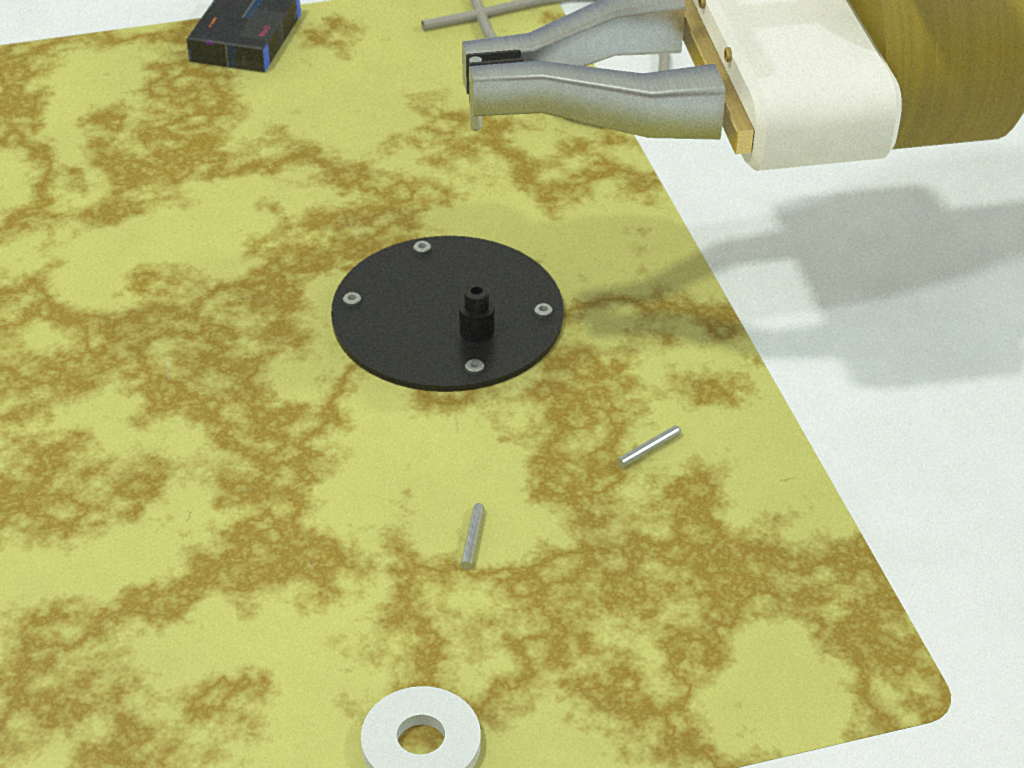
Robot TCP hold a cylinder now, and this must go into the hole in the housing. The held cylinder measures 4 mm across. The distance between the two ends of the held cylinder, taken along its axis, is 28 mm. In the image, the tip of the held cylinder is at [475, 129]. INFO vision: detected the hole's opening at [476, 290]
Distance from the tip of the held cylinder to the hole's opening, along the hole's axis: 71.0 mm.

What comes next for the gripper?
It's lined up and straight, so push it straight in.
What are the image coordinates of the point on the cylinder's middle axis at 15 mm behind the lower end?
[475, 92]
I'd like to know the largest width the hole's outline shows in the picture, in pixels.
13 px
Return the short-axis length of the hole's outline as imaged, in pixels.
8 px
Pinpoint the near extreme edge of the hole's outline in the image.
[476, 294]
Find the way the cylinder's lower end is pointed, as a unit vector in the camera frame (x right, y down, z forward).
[-0.01, 0.74, 0.68]
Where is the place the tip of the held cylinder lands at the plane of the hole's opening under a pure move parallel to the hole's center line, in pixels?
[476, 290]
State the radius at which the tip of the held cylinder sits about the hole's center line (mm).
0.0 mm
